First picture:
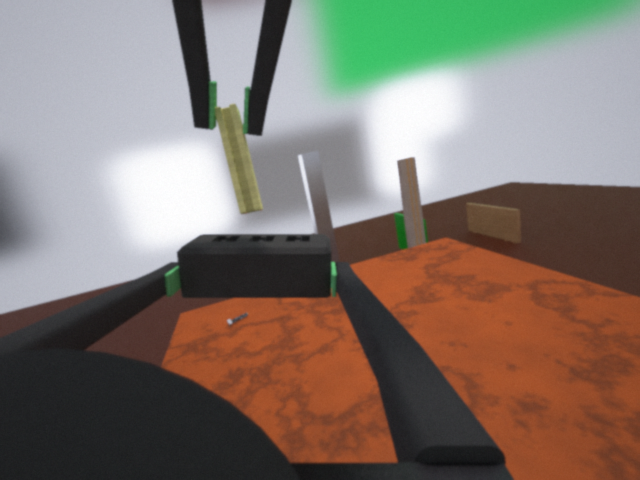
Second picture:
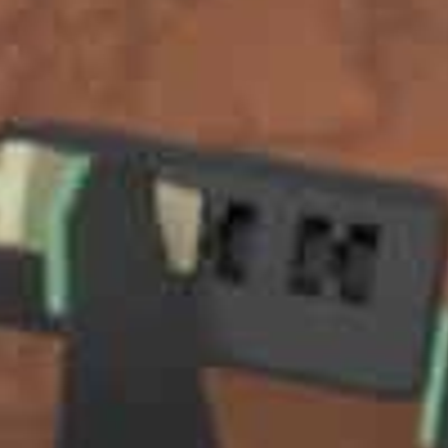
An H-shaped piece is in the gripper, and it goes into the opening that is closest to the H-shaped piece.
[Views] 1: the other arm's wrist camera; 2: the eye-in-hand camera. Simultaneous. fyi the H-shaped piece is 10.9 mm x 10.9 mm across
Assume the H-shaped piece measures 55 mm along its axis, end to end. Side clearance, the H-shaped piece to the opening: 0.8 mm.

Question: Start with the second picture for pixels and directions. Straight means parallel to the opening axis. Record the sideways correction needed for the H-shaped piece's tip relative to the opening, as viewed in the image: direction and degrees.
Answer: Left, 11°
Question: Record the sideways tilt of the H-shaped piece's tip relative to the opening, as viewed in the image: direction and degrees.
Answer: Right, 11°
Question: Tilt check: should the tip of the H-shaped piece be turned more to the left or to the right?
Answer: left
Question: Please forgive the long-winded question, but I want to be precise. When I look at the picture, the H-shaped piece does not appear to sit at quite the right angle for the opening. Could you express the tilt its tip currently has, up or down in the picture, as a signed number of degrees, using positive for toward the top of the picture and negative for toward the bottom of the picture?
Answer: -10°
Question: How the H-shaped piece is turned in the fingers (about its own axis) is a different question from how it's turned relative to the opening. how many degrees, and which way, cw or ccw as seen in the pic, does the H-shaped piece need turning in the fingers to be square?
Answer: 7° ccw
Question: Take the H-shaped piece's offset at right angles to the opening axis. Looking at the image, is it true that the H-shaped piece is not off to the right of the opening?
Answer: Yes
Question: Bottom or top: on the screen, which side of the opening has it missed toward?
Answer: top
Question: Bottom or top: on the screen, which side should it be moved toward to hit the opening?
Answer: bottom
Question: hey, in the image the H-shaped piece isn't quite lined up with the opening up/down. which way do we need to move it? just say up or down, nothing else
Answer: down
